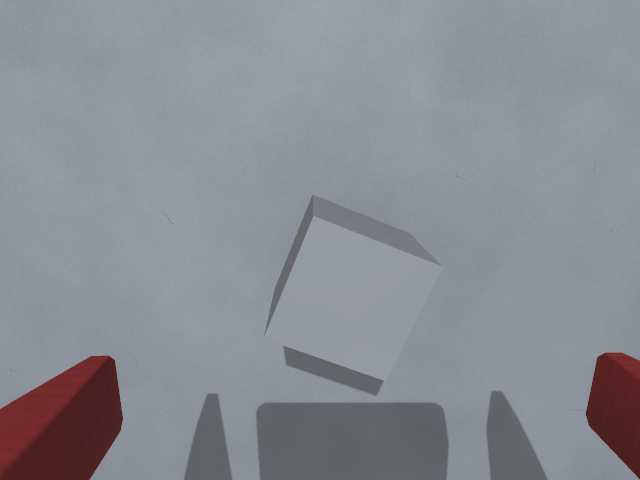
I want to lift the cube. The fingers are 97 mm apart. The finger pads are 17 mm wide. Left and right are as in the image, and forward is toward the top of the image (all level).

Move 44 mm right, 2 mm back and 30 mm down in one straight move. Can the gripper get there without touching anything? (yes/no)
no

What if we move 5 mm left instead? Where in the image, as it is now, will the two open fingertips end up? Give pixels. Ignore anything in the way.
[94, 390] and [567, 386]

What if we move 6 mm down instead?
[130, 374] and [574, 371]
